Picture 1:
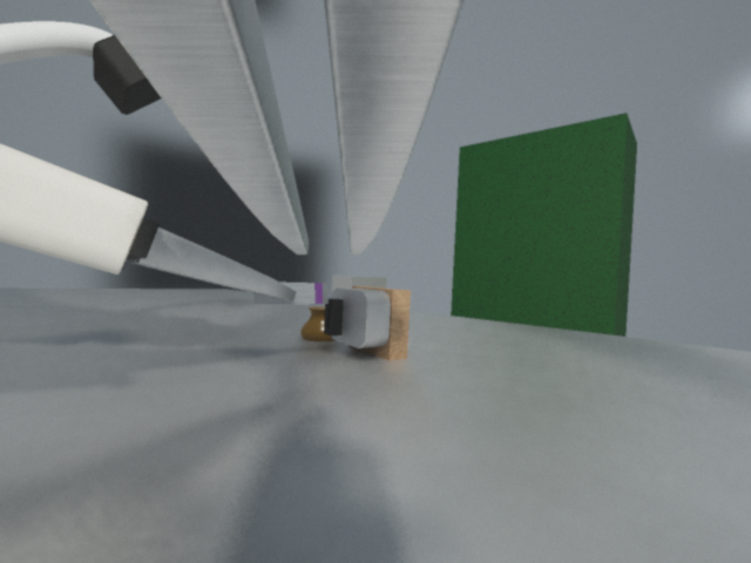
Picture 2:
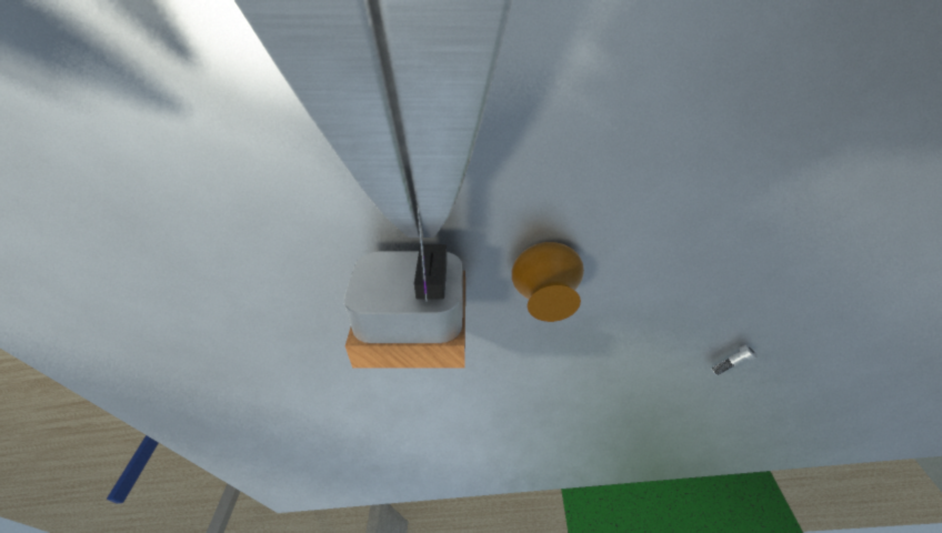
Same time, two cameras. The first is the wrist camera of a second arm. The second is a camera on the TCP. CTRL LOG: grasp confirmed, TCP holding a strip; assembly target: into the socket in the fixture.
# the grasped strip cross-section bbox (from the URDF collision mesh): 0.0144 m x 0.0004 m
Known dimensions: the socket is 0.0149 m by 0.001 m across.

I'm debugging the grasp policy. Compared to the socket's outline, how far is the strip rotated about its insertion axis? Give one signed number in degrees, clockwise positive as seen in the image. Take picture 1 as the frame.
-8°
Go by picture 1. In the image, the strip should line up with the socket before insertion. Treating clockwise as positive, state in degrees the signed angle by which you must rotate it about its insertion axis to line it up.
+8°
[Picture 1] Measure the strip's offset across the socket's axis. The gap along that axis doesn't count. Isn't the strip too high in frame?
Yes
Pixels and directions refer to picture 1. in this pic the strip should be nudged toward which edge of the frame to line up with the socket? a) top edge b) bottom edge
b
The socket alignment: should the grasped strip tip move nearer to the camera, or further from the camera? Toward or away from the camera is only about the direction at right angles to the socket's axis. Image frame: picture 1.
further
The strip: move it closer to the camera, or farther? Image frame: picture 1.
Farther
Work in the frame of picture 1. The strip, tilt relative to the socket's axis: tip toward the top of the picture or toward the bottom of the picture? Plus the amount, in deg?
0°
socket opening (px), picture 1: (328, 316)
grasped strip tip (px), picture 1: (327, 293)
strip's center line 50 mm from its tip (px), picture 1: (256, 293)
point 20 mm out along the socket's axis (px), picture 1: (302, 317)
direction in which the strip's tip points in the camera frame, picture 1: [0.81, 0.03, 0.59]
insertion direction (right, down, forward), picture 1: [0.80, 0.03, 0.60]
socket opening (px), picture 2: (431, 263)
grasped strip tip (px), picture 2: (425, 287)
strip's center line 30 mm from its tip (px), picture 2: (419, 223)
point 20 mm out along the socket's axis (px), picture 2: (427, 224)
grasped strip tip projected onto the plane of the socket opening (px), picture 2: (425, 291)
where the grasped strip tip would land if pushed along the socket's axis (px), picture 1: (330, 293)
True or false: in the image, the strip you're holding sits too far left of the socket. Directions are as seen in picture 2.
True
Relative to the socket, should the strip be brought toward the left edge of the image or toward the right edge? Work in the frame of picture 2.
It should be brought toward the right edge.
